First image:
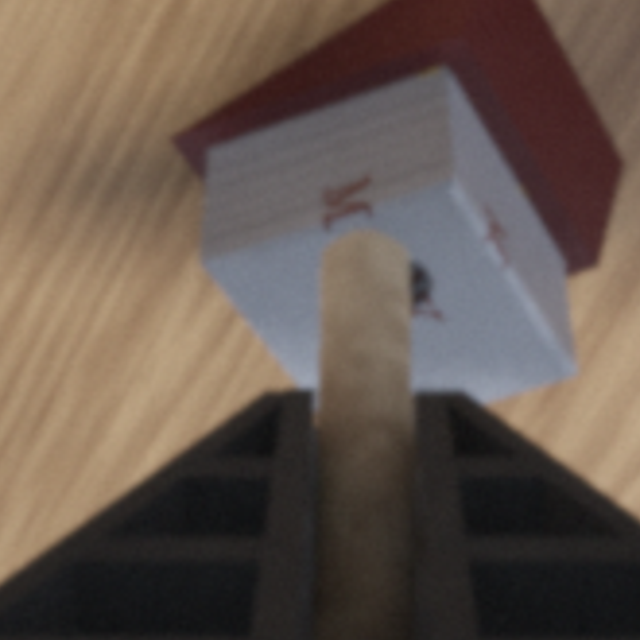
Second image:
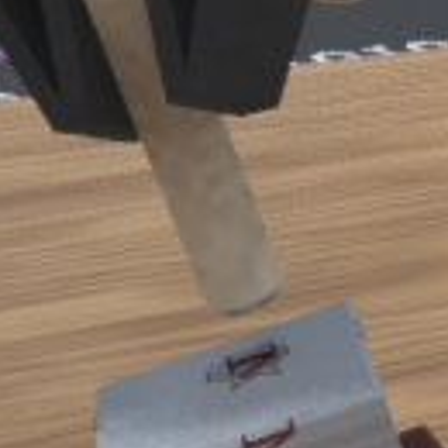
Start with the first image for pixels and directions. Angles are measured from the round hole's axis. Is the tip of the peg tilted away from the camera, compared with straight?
No
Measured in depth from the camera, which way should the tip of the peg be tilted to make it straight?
Away from the camera
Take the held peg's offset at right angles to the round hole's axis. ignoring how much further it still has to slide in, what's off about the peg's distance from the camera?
it's too close
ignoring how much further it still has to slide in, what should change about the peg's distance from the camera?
make it farther
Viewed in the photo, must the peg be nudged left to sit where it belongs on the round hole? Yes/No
No
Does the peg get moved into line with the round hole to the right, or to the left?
right
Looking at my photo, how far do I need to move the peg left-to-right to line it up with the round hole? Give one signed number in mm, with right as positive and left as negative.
+2 mm
